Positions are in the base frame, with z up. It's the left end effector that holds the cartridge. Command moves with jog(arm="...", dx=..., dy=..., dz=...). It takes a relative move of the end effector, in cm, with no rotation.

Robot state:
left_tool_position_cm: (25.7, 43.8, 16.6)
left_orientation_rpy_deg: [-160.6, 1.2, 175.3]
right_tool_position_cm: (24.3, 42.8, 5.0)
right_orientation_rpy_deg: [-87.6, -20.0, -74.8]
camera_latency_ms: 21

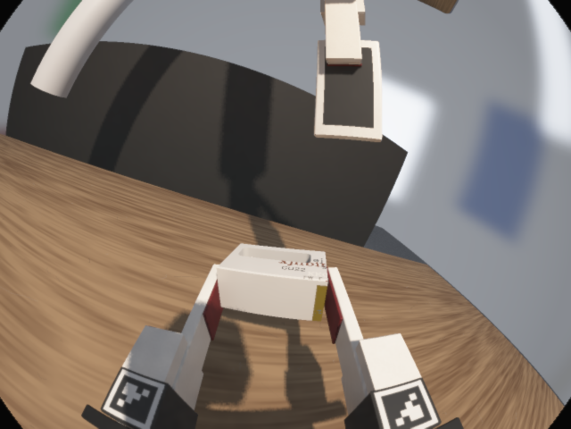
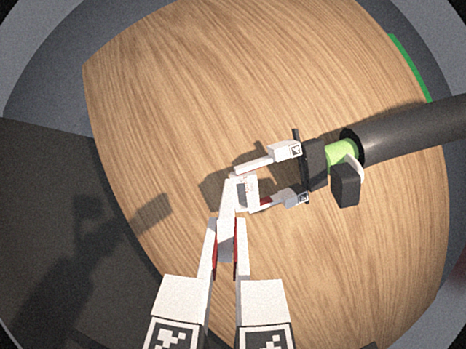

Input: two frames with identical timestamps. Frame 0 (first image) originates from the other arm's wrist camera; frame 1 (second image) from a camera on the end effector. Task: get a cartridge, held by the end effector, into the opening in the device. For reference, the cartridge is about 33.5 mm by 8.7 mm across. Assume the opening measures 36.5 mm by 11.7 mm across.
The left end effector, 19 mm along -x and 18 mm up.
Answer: jog(arm="left", dx=-1.9, dy=0.0, dz=1.8)
